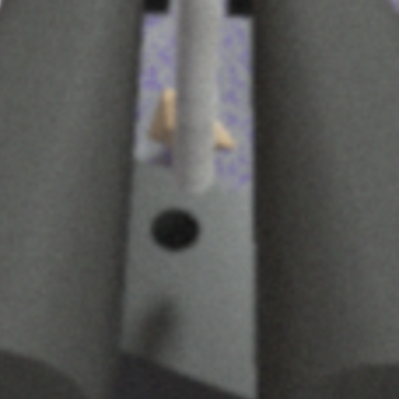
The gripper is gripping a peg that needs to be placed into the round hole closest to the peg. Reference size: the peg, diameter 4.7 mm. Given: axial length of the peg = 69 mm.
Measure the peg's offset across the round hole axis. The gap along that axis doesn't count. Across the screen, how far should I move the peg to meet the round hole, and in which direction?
2 mm to the left
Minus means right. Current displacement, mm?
-2 mm
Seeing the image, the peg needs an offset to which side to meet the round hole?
The left
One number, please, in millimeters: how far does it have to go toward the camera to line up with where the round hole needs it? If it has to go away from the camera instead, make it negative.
-1 mm
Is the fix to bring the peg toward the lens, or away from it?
Away from the lens, 1 mm.
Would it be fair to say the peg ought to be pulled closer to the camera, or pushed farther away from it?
pushed
